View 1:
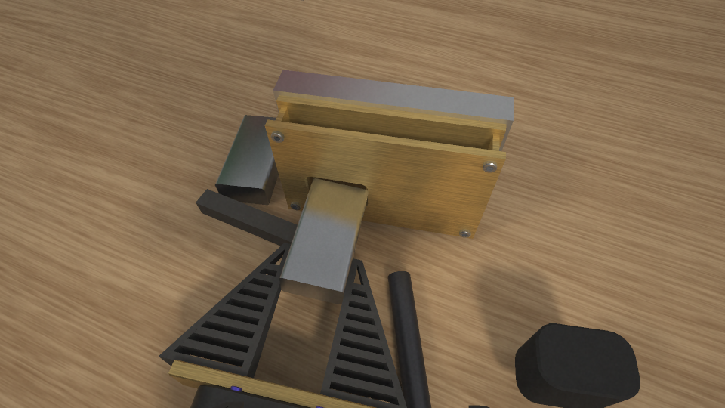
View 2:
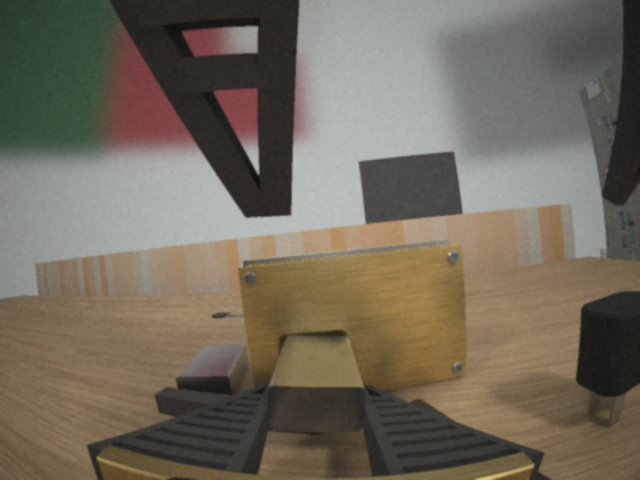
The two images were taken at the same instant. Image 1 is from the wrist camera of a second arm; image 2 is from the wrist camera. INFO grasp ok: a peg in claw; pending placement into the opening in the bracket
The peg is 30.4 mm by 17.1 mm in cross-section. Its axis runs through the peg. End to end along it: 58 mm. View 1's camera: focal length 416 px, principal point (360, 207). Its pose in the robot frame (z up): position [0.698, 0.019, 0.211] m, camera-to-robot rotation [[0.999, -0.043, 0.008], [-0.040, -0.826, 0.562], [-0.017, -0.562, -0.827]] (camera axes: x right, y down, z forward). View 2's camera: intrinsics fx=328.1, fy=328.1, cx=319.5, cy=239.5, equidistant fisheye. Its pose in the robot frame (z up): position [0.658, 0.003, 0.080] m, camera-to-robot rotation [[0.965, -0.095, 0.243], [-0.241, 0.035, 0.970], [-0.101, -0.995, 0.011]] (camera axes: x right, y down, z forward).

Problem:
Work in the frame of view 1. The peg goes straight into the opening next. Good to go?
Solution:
Not yet. Roll the peg 7° counterclockwise, as seen from its tail end. Shift the peg 1.7 mm left. Then push it straight in.
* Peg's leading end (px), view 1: (339, 193)
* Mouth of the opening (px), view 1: (336, 192)
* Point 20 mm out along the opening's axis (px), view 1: (327, 222)
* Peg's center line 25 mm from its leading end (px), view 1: (328, 231)
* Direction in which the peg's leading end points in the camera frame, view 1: [0.20, -0.81, 0.55]
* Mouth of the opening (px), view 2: (313, 352)
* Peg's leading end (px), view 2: (317, 352)
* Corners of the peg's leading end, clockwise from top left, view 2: (285, 335), (349, 336), (347, 368), (285, 367)
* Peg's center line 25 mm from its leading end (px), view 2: (316, 372)
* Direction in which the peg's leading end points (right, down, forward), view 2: [0.00, 0.01, 1.00]
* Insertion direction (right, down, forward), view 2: [0.00, 0.01, 1.00]
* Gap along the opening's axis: 0.2 mm
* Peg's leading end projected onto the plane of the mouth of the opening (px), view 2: (317, 352)
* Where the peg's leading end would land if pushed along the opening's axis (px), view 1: (339, 192)
